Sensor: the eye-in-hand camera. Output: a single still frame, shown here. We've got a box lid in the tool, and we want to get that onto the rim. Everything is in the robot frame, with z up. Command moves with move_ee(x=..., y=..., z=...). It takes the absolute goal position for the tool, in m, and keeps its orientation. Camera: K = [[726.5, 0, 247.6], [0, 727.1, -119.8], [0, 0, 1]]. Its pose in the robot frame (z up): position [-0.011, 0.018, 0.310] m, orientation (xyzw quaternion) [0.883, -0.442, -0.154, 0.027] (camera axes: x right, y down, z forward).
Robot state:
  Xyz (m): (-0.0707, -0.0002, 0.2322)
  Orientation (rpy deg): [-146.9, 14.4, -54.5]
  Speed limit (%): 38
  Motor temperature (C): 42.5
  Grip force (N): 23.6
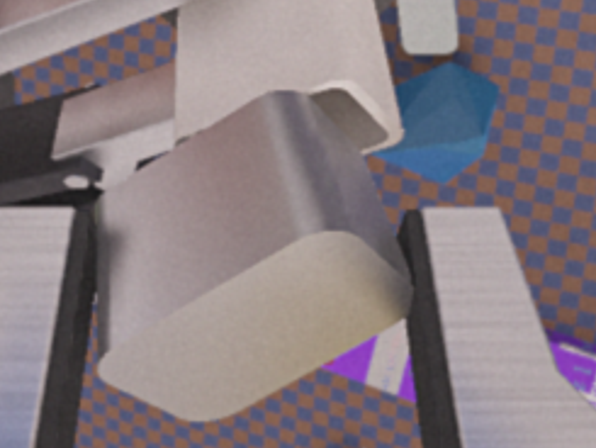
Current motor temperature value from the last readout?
42.5 C

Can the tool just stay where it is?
move_ee(x=-0.0707, y=-0.0002, z=0.2322)
